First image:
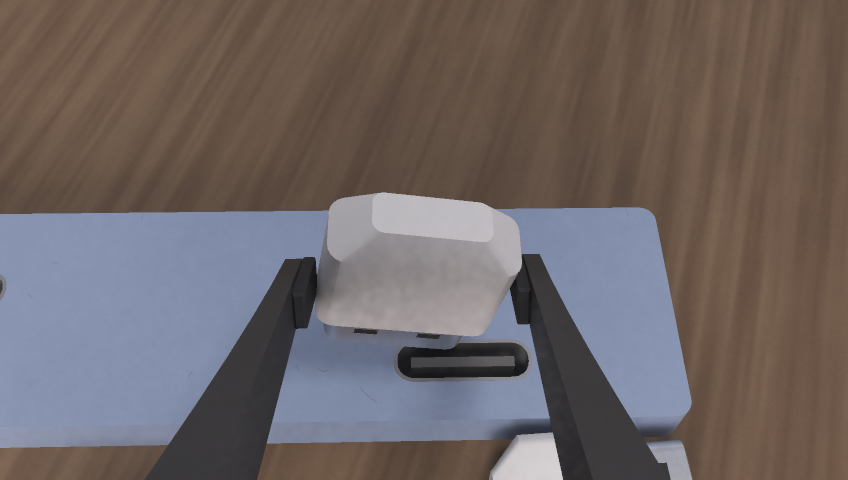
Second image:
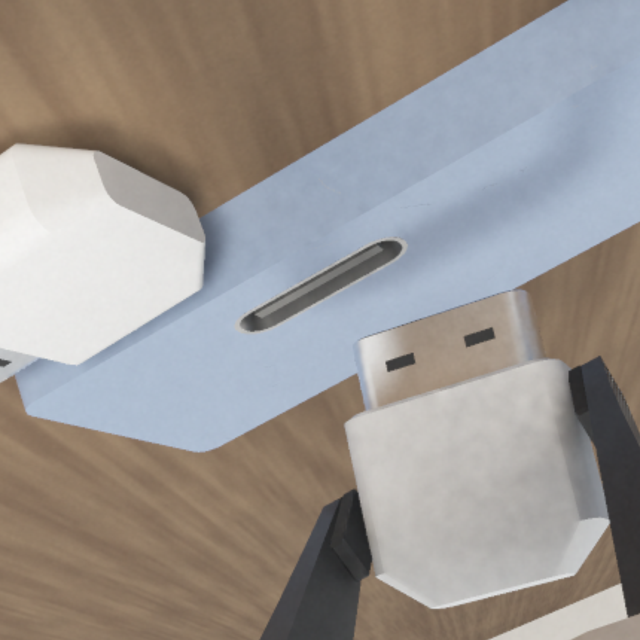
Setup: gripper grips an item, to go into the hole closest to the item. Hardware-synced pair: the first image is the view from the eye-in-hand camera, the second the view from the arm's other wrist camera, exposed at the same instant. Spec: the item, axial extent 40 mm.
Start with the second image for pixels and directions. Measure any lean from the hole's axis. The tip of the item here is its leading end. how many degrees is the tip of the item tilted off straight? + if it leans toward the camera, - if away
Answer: +3°
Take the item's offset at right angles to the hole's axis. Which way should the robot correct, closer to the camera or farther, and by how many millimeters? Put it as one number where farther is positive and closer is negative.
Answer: +3.2 mm
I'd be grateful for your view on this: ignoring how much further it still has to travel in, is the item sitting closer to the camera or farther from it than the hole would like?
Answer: closer
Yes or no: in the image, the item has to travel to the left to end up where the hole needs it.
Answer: Yes
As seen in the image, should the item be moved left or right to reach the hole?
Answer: Left
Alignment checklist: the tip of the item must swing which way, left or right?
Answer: left
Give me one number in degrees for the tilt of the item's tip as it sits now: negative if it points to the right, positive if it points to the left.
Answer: -10°
